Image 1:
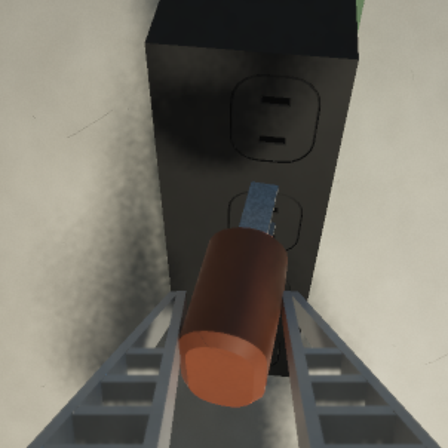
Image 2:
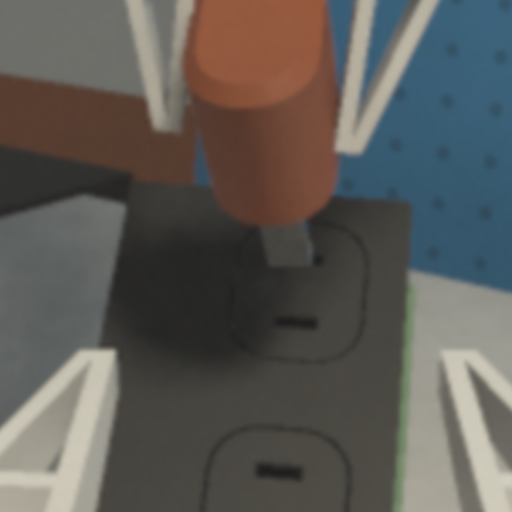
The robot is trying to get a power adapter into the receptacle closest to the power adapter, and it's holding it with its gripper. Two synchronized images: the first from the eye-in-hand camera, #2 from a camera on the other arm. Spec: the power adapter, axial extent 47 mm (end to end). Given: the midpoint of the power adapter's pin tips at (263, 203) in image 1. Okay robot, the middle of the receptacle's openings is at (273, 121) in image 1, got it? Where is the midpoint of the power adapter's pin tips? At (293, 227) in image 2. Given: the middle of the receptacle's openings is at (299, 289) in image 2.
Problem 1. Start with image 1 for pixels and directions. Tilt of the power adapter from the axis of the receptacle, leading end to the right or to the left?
Right
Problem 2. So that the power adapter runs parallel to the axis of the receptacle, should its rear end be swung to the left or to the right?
Right
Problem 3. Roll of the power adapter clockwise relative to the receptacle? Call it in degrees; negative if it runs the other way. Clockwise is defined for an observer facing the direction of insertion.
-1
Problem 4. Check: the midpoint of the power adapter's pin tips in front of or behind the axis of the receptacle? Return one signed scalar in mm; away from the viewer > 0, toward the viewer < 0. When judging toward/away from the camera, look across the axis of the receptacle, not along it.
4
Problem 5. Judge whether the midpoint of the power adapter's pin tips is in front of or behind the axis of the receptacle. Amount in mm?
4 mm behind
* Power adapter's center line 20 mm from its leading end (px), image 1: (247, 269)
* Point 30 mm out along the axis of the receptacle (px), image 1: (265, 206)
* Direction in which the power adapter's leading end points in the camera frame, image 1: [0.21, -0.76, 0.61]
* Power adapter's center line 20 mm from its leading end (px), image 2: (278, 145)
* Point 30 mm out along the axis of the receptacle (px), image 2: (299, 183)
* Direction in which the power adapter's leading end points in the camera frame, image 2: [0.12, 0.55, 0.83]
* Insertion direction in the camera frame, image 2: [0.01, 0.54, 0.84]
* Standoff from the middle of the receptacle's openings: 25 mm
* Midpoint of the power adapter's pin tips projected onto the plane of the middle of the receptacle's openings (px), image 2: (293, 311)
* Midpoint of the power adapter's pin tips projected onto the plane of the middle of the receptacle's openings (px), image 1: (270, 135)
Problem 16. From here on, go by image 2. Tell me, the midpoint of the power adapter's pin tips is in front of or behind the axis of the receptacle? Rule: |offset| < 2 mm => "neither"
In front
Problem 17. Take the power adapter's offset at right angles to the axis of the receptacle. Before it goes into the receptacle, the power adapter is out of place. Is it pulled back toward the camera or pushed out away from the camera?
Pulled back
